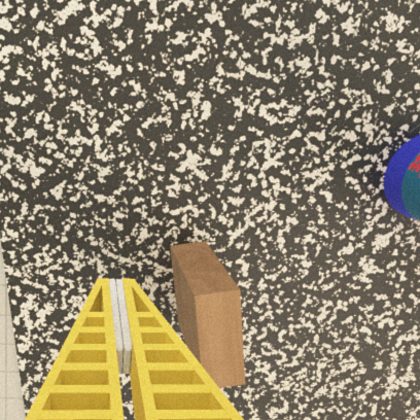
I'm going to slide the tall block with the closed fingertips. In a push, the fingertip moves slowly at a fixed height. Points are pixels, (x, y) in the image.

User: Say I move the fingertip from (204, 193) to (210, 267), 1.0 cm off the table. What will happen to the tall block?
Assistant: It slides, and turns clockwise by about 10° (seen from above).
